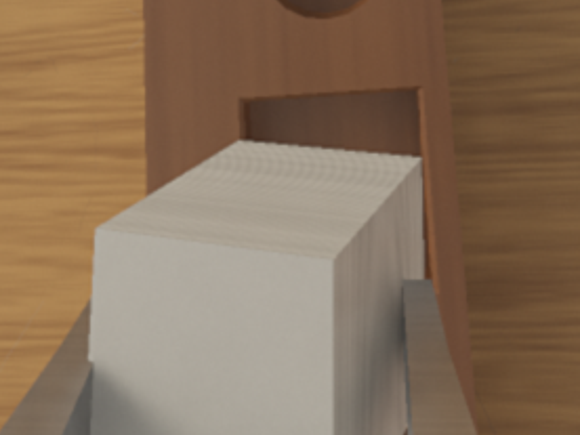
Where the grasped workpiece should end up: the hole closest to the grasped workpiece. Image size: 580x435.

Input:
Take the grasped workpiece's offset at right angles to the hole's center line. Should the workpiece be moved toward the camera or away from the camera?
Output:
away from the camera
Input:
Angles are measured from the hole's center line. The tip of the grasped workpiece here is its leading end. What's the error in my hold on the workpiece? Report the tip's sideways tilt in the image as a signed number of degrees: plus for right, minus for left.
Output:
16.9°
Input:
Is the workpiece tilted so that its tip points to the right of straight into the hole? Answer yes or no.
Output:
yes
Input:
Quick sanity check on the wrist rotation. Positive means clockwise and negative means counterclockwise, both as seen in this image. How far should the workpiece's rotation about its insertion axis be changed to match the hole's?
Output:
-3.8°
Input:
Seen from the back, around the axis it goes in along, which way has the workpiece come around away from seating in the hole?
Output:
Clockwise
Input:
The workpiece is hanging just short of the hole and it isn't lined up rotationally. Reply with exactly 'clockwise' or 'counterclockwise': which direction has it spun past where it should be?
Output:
clockwise
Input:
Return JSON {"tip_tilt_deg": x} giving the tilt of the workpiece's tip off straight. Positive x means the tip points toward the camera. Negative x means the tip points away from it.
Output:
{"tip_tilt_deg": 2.4}
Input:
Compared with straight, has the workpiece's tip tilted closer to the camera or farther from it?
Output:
Closer to the camera.
